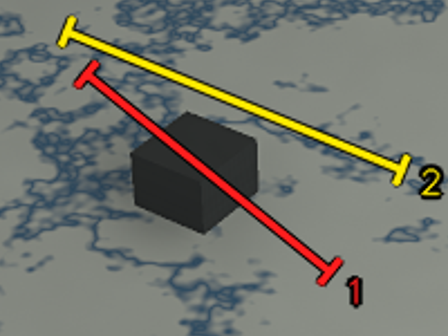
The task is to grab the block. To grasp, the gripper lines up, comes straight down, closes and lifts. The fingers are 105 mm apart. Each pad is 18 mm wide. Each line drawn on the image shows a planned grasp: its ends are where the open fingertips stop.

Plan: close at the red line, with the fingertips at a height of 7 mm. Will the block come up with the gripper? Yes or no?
Yes
